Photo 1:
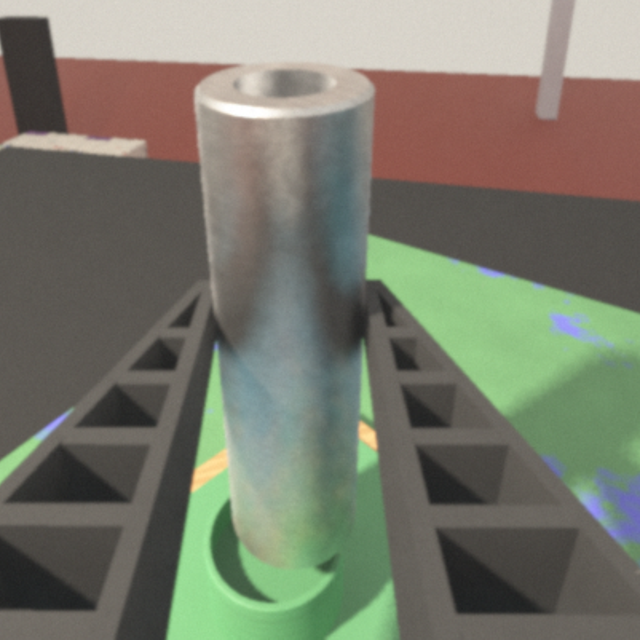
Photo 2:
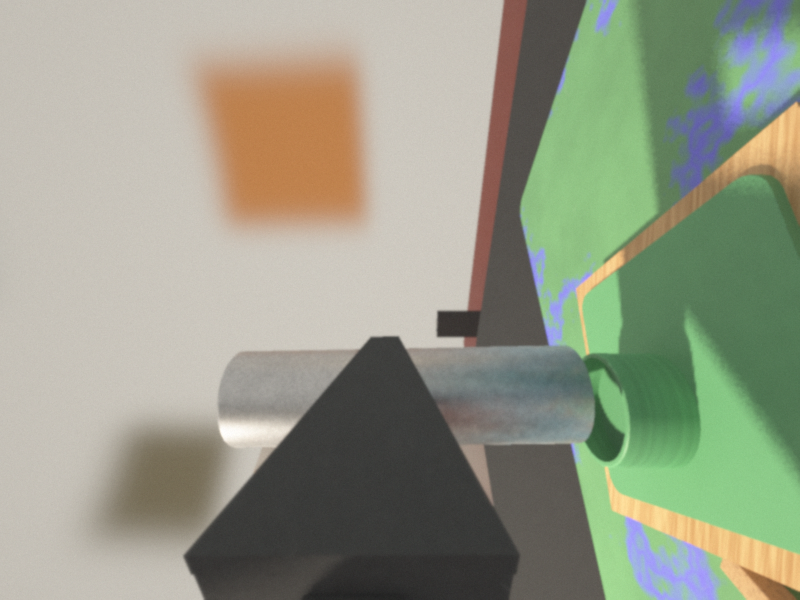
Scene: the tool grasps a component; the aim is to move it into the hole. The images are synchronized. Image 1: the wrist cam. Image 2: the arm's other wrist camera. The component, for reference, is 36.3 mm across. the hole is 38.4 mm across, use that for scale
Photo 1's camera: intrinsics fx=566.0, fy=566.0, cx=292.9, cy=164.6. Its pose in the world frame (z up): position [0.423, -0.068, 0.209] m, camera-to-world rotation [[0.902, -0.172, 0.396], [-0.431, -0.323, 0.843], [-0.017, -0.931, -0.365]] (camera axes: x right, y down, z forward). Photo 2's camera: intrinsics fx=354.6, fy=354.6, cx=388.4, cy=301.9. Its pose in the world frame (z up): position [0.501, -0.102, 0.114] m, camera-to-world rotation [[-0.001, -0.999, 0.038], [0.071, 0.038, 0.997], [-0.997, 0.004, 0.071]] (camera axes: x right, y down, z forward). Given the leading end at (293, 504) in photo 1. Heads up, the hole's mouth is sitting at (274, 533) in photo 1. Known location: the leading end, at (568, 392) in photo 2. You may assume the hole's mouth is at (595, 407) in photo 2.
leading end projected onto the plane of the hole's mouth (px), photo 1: (294, 530)
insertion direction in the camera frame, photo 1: [0.02, 0.93, 0.37]
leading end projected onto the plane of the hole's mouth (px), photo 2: (597, 393)
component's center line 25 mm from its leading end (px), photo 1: (292, 444)
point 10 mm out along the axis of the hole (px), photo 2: (569, 407)
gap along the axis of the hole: 10.8 mm
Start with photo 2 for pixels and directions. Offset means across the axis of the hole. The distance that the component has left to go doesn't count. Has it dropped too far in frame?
No
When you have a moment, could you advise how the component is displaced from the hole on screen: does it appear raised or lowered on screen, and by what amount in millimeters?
Raised, 5.4 mm
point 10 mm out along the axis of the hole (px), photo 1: (273, 510)
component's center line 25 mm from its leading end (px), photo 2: (503, 393)
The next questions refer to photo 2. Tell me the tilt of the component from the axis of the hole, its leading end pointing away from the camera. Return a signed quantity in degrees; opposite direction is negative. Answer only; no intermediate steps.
2.3
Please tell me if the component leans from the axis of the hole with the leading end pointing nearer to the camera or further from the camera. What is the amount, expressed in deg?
2.3° further
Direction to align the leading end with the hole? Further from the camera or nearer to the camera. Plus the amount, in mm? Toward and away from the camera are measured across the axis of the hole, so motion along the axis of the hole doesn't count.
3.0 mm further
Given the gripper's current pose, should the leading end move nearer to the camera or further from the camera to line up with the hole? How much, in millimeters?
3.0 mm further
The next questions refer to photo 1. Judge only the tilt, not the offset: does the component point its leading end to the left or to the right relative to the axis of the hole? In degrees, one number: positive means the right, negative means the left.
0.0
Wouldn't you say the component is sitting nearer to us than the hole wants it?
No
